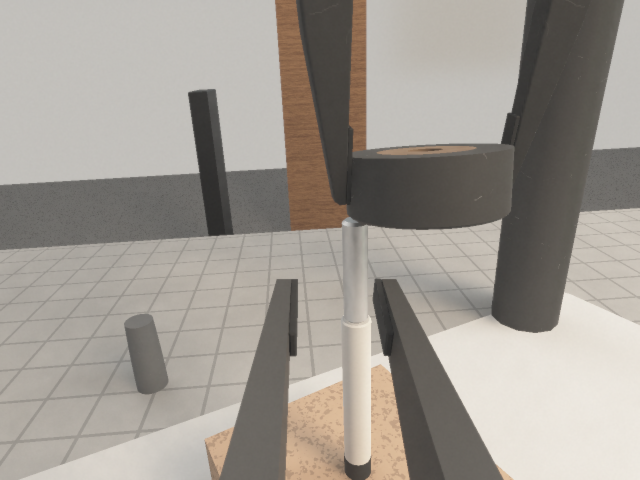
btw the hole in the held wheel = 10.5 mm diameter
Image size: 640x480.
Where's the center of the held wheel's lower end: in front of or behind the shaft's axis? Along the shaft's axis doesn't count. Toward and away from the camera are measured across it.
in front

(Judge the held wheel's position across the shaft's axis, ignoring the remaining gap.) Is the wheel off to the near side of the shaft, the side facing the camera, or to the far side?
near

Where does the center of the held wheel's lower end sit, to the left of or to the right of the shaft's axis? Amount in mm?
right, 22.6 mm

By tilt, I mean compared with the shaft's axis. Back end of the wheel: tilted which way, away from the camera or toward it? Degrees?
Away from the camera, 6°

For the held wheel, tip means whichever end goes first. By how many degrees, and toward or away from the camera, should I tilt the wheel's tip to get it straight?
6 degrees, away from the camera.
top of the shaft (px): (354, 219)
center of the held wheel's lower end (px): (425, 211)
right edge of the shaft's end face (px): (365, 219)
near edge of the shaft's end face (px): (354, 222)
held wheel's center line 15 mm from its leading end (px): (425, 163)
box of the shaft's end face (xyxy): [344, 216, 365, 222]
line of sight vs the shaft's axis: 71°
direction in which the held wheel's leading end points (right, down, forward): [0.07, 0.96, 0.26]
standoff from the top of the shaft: 4.8 mm
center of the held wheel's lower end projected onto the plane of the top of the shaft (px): (424, 225)
